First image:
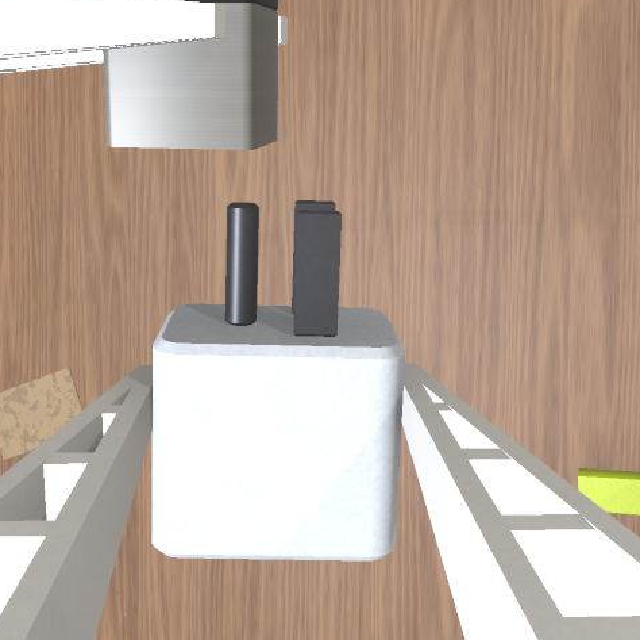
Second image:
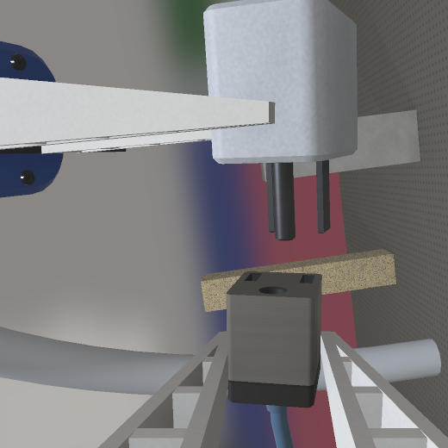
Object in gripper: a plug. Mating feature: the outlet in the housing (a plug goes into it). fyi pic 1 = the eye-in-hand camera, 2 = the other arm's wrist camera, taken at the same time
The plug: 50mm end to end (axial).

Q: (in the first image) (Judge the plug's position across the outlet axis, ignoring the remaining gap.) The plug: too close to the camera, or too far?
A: Too close

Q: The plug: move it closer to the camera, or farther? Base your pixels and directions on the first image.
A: Farther

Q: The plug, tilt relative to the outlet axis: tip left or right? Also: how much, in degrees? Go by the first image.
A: right, 1°

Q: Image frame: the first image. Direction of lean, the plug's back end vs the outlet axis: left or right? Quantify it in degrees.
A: left, 1°

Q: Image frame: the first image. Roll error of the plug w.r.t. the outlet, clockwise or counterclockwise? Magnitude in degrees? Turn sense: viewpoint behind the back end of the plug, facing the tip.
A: clockwise, 11°

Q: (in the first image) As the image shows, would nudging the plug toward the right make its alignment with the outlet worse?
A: Yes

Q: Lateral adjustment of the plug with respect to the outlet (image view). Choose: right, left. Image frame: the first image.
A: Left

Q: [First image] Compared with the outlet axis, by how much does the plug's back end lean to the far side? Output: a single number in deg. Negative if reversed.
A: -2

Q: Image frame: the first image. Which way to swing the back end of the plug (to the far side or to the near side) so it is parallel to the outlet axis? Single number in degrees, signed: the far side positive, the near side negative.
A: 2
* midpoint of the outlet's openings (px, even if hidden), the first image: (196, 143)
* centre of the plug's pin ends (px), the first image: (282, 204)
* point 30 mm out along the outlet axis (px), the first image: (198, 339)
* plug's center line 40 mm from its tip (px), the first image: (275, 460)
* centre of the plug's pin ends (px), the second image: (293, 234)
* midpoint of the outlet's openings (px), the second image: (277, 283)
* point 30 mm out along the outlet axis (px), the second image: (277, 146)
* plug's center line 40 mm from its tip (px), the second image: (287, 61)
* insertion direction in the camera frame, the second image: [0.00, 0.98, 0.21]
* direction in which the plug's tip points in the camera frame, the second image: [0.04, 0.98, 0.22]
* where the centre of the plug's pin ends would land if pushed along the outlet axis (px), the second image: (293, 270)
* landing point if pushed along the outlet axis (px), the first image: (283, 143)
